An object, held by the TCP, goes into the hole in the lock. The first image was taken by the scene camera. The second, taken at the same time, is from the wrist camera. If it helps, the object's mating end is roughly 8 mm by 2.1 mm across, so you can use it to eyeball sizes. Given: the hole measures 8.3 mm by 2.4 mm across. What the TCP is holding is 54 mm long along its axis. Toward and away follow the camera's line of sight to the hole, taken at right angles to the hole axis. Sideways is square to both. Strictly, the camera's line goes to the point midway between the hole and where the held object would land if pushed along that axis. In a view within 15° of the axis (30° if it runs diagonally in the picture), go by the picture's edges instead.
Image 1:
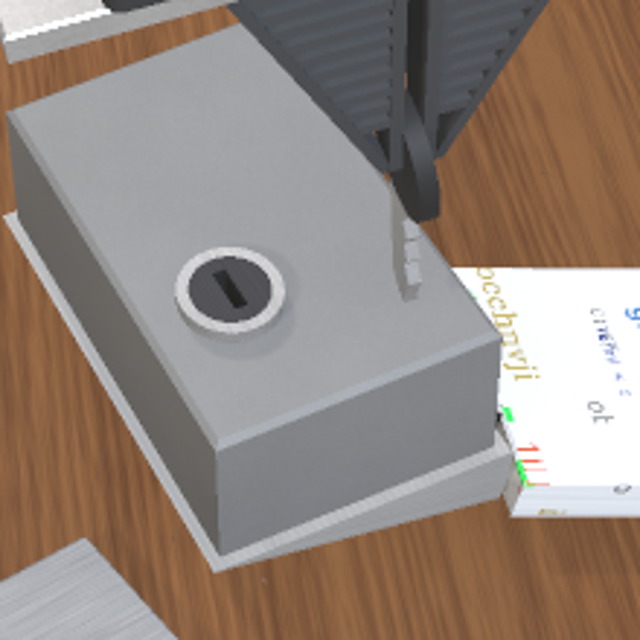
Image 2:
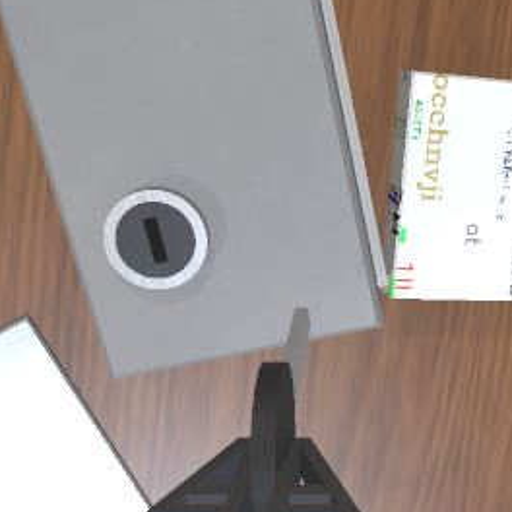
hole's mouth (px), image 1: (230, 289)
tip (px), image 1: (407, 294)
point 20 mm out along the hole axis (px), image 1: (227, 215)
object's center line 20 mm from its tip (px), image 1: (406, 228)
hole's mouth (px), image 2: (155, 240)
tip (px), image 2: (303, 321)
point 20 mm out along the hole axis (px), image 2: (133, 272)
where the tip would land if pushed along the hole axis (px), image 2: (304, 309)
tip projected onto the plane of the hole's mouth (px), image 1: (406, 318)

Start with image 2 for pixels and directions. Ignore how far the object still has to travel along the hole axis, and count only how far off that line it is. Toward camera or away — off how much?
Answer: 3 mm away from the camera.

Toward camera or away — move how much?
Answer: 3 mm toward the camera.

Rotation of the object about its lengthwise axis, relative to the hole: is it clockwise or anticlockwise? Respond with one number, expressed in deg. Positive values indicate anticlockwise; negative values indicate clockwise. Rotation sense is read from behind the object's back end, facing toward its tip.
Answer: -10

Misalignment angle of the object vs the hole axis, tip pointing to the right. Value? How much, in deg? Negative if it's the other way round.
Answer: 2

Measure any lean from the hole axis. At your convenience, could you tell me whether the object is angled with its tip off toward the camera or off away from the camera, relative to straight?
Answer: Toward

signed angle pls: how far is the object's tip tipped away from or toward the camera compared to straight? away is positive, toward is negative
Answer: -5°

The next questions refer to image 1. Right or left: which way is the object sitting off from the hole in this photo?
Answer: right

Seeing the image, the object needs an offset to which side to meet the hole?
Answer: The left
